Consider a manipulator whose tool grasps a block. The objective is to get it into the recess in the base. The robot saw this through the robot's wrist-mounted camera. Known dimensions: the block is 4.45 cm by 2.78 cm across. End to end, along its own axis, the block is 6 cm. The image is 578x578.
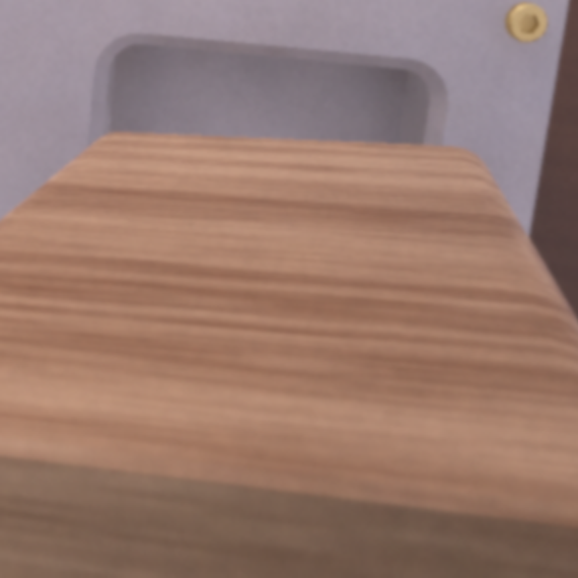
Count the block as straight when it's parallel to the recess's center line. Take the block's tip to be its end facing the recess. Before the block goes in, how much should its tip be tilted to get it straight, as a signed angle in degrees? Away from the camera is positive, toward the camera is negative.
-8°

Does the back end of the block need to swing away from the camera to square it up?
Yes

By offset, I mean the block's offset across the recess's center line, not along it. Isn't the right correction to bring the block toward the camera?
Yes

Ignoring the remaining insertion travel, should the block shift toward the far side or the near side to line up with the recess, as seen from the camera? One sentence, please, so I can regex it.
It should shift toward the near side.

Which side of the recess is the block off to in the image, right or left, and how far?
Left, 1 mm

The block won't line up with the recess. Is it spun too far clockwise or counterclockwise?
It's spun 6° too far counterclockwise.

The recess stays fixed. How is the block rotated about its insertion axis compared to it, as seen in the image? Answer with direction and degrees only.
counterclockwise 6 degrees

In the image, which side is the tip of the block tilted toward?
Right
